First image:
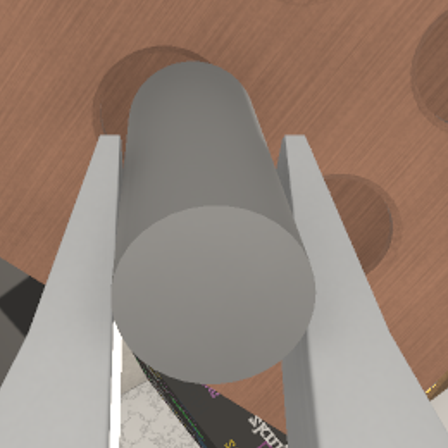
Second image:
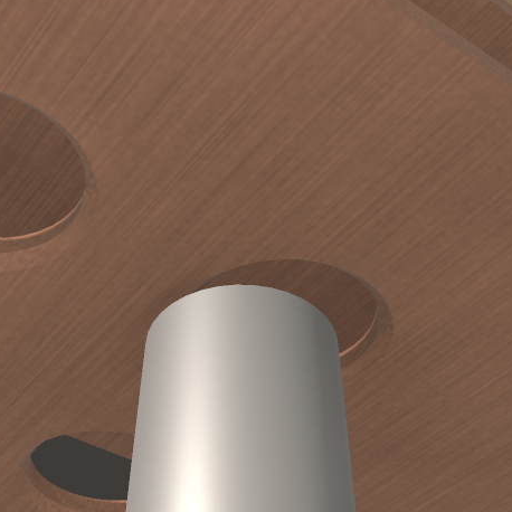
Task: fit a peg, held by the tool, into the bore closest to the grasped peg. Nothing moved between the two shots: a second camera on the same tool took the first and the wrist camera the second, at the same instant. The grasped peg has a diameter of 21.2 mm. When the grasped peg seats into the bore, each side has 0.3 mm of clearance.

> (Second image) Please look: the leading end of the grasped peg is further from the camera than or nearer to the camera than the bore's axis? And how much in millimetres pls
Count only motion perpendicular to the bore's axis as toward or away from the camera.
0 mm
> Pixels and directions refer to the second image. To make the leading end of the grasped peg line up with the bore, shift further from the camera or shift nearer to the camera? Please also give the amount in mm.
0 mm
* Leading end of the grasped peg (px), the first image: [191, 122]
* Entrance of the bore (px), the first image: [163, 117]
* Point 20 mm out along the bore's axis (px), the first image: [163, 155]
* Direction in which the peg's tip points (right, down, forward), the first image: [-0.01, -0.39, 0.92]
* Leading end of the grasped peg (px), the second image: [241, 350]
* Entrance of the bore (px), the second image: [283, 334]
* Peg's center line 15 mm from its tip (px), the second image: [241, 479]
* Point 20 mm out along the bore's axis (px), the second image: [292, 510]
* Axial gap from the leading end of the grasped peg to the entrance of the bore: 2 mm
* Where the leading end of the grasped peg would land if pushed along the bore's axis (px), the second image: [241, 333]
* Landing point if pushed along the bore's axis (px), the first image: [191, 118]
